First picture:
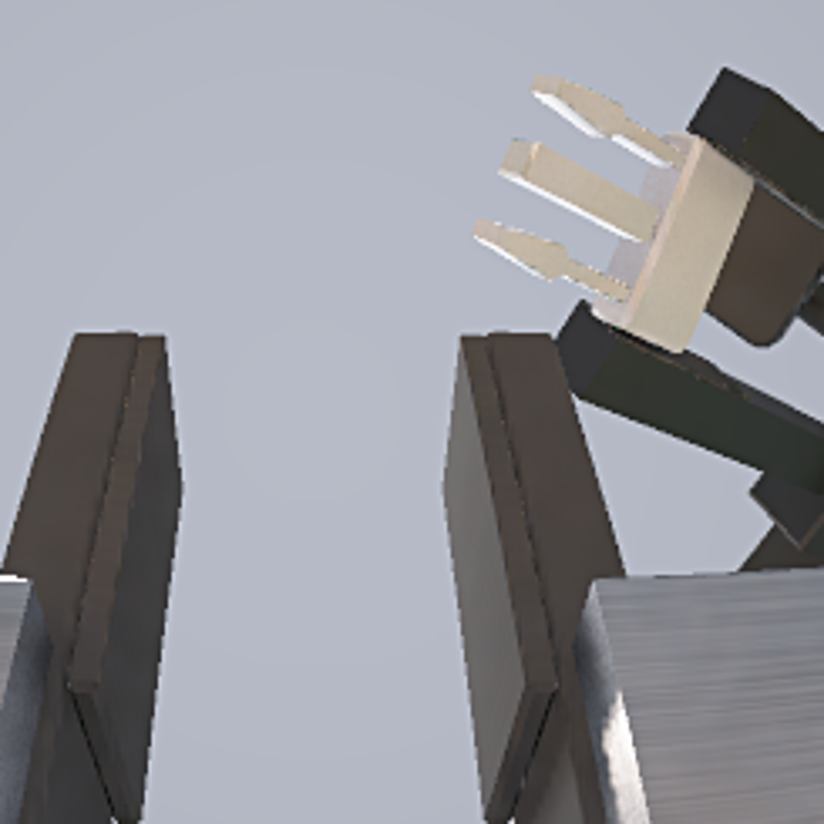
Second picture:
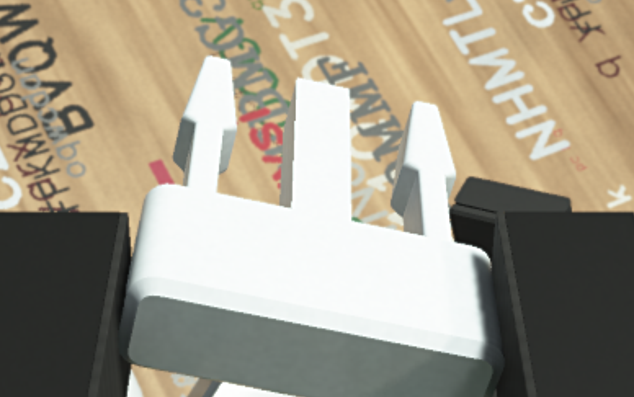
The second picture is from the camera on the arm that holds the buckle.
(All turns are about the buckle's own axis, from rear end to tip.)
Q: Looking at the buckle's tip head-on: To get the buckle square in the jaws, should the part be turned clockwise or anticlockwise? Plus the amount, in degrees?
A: 13.6 deg clockwise
